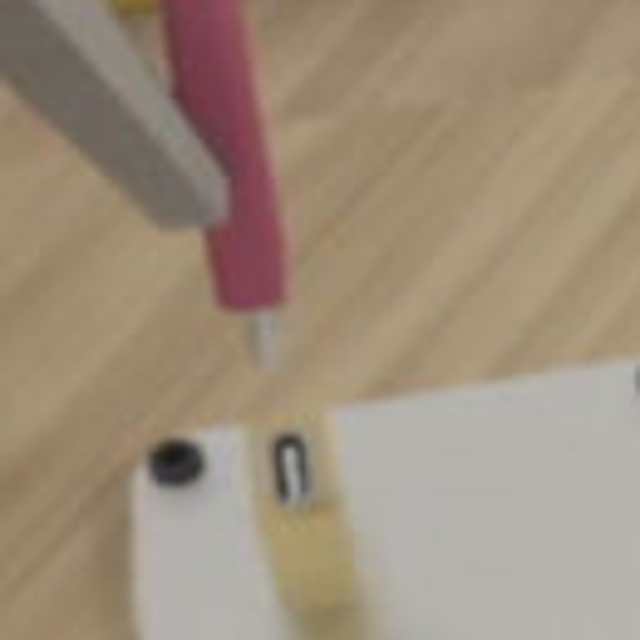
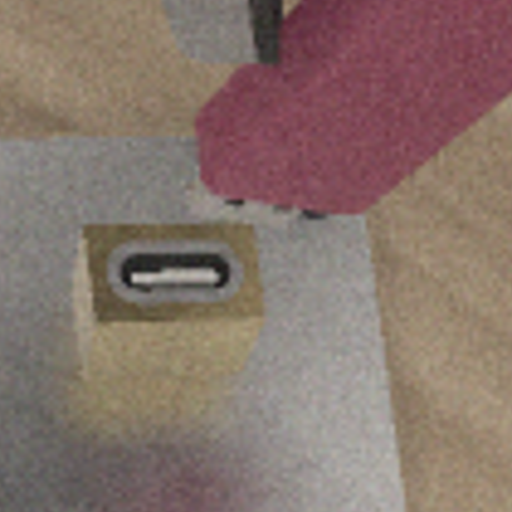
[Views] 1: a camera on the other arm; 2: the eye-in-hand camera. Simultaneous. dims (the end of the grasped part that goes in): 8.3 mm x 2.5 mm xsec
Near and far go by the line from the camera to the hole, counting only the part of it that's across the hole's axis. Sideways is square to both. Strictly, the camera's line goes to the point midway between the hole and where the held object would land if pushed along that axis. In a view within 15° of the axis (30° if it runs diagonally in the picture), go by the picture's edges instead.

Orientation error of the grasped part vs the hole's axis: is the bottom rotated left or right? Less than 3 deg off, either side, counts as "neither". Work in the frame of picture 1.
left

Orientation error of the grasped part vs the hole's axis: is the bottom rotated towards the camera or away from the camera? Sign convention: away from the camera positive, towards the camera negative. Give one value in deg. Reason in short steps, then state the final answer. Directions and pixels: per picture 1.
If it were straight, the grasped part would be seen about 47° from end-on
It's seen about 62° from end-on
Its back end leans 62 - 47 = 15° away from the camera, so its bottom points towards the camera
Answer: -15

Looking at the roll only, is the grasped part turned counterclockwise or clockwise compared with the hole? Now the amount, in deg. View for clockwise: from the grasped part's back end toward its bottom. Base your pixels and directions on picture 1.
clockwise, 2 deg

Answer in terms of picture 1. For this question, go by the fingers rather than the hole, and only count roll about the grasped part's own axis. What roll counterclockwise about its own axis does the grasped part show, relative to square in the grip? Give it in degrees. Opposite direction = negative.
6

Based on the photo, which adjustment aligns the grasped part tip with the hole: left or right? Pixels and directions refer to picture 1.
left

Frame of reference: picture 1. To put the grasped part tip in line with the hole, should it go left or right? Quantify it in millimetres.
left, 0.9 mm

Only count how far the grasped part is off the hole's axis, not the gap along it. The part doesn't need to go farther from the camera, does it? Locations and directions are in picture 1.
No, it doesn't.
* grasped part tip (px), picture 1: x=267, y=348
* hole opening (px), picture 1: x=290, y=467
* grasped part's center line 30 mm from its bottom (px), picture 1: x=205, y=36
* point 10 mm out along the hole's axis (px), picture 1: x=269, y=393
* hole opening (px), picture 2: x=175, y=272
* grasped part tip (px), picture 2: x=237, y=206
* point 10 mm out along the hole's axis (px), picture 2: x=192, y=216
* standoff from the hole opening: 12.9 mm
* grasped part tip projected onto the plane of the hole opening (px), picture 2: x=211, y=278
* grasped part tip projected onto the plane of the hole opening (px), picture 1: x=294, y=445

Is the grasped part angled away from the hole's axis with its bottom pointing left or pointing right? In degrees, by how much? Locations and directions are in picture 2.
left, 15 deg
